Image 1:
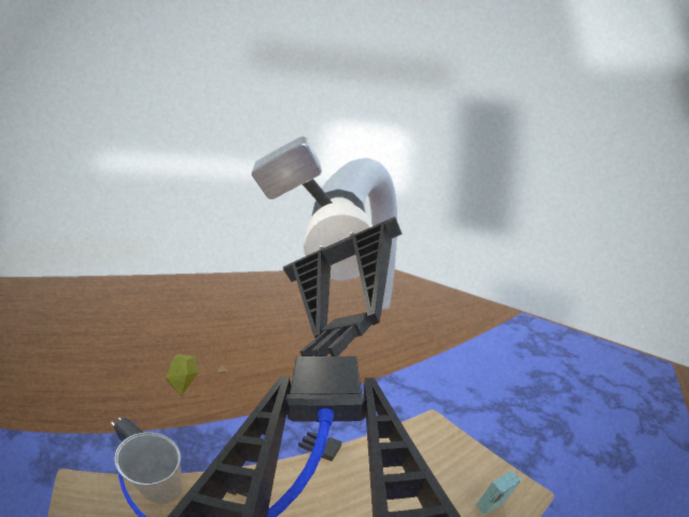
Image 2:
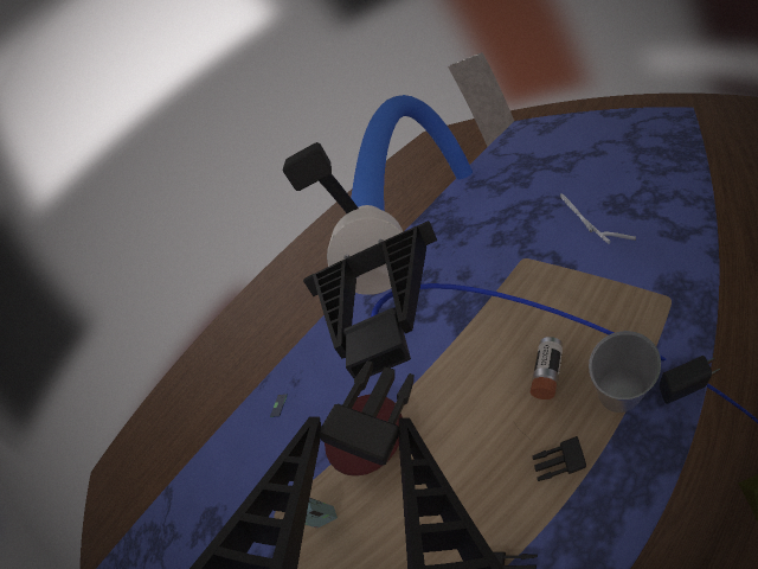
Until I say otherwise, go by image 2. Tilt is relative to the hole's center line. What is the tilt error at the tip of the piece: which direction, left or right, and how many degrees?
Right, 29°

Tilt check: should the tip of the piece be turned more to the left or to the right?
left

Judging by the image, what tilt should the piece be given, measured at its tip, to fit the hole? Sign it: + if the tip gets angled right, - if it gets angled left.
-29°

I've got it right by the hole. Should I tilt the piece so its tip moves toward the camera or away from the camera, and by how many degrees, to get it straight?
Tip away from the camera, 11°

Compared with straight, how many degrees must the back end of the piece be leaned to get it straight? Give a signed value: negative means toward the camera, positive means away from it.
-11°

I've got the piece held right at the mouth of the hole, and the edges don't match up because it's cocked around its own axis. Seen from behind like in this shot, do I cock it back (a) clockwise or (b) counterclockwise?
b

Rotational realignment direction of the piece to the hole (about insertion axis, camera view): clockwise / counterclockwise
counterclockwise

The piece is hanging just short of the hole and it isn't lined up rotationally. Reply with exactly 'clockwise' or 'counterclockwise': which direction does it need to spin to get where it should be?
counterclockwise

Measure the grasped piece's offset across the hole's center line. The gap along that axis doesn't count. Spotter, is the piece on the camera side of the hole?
Yes

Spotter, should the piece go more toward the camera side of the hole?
No

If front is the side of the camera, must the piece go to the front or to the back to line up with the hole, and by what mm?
To the back, 2 mm.

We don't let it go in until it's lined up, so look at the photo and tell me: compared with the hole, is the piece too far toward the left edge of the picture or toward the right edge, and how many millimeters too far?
Toward the right edge, 5 mm
